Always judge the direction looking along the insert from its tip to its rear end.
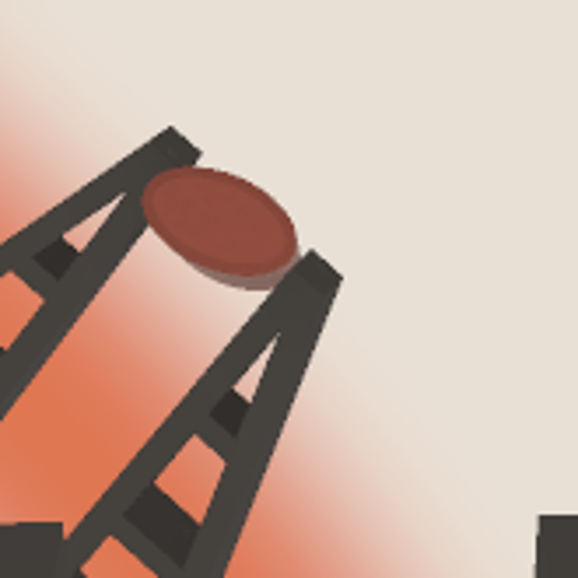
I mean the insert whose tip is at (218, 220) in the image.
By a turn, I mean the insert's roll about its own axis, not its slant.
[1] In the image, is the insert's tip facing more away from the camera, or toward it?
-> toward
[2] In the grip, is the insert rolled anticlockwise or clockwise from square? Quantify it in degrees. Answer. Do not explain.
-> anticlockwise, 18°
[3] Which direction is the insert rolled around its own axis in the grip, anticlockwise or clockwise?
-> anticlockwise
